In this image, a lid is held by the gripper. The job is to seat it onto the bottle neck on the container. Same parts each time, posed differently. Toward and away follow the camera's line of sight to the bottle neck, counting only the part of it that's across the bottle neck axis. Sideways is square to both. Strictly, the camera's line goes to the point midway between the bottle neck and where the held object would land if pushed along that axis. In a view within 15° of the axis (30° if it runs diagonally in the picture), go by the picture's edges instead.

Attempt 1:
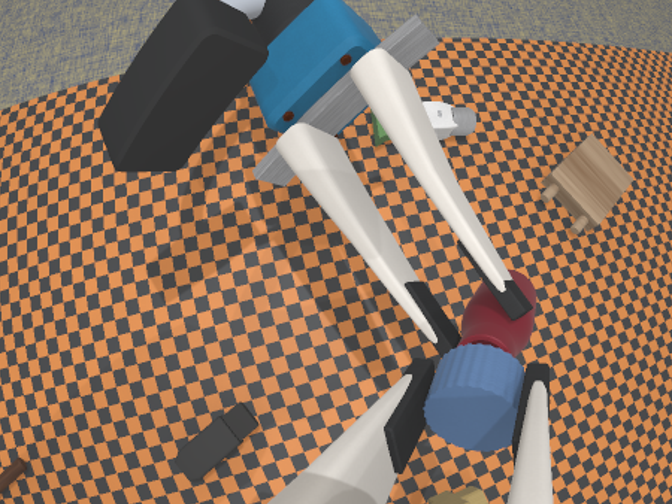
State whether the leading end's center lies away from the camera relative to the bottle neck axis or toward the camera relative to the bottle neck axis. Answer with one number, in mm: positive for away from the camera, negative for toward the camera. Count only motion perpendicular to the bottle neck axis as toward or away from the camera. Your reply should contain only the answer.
-1.0
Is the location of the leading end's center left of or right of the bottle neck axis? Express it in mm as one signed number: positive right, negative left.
1.5

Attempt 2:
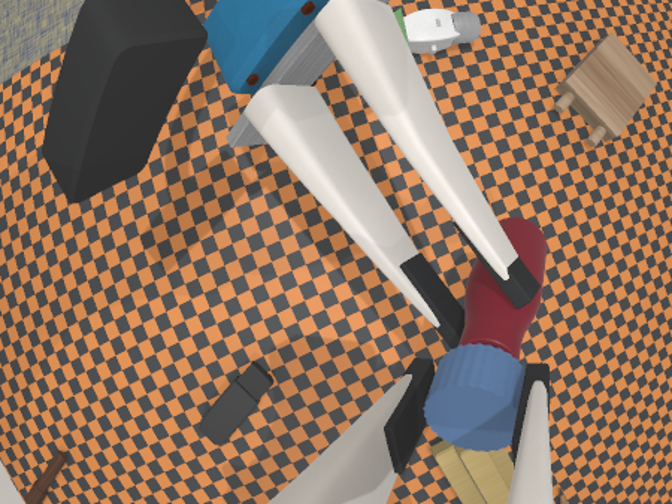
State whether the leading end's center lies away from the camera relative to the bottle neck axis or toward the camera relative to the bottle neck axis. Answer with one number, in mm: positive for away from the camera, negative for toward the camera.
0.0
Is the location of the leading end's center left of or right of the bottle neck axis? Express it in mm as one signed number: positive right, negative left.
0.0

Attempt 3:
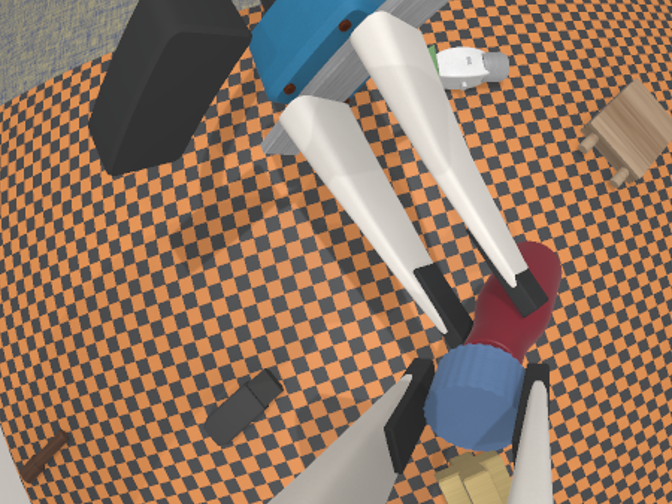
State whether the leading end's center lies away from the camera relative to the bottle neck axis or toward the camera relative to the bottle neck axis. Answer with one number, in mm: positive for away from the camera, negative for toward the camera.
0.2
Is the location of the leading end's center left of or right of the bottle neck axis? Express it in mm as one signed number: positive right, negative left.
0.1

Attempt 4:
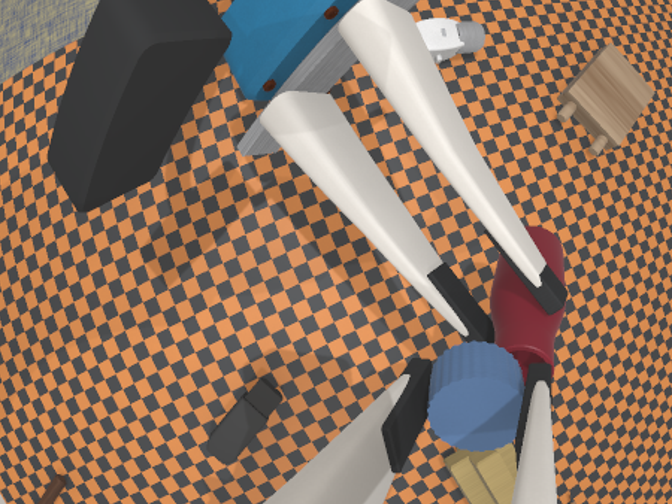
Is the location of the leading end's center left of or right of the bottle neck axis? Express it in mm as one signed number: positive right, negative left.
-12.9

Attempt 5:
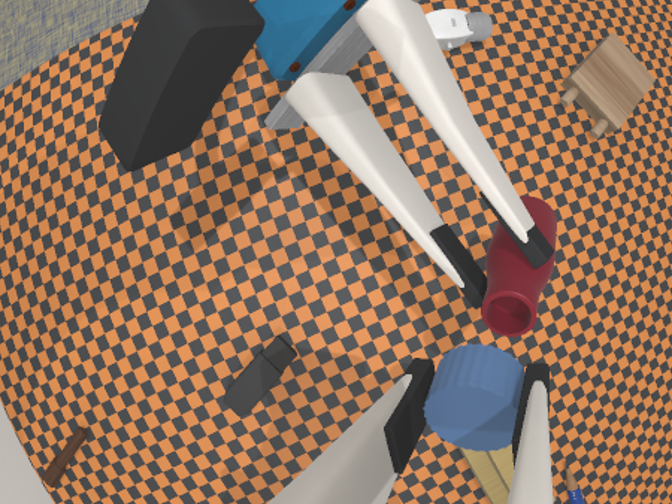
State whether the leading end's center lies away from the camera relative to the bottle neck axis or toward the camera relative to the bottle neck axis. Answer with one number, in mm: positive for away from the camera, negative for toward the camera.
2.5
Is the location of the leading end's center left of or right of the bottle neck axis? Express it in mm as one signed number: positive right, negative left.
-3.6

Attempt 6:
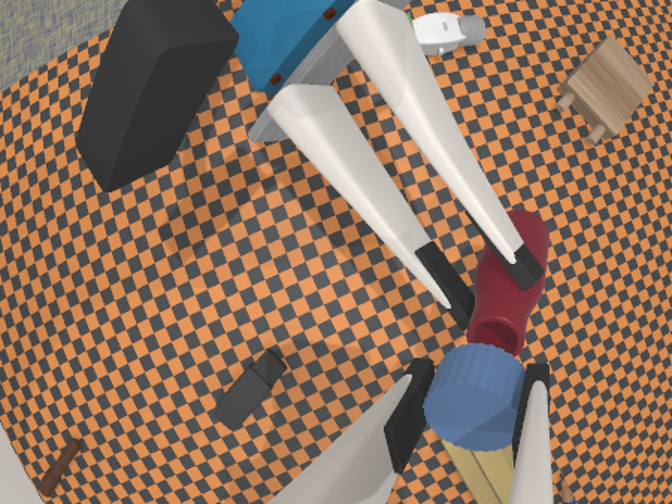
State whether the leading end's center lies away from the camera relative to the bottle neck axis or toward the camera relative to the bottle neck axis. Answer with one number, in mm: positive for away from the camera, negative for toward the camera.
-1.8
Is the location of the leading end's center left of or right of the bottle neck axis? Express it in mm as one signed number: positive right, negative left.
-0.7

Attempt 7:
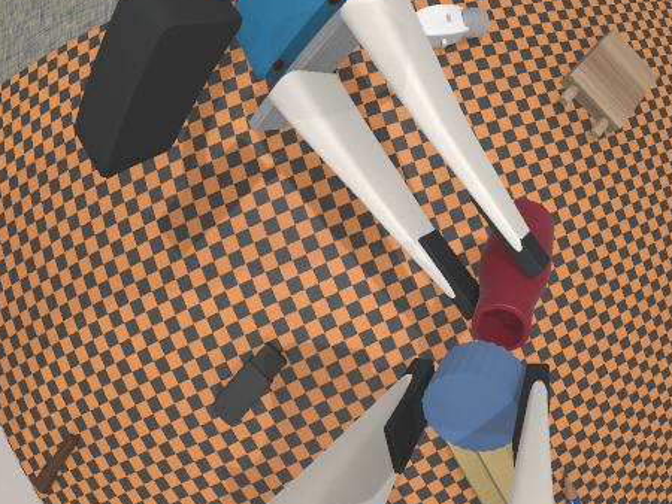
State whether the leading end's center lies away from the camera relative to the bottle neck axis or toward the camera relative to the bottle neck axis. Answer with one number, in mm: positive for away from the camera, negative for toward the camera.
4.0
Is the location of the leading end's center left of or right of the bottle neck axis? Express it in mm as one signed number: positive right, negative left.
-1.5

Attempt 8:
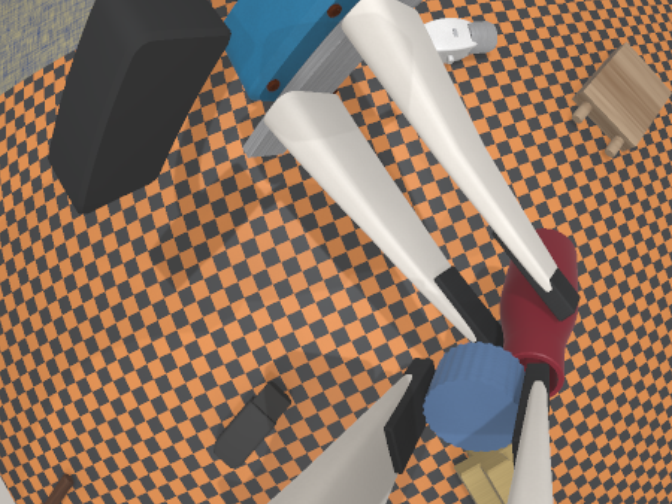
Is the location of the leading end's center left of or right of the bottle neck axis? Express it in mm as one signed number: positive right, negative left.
-13.7
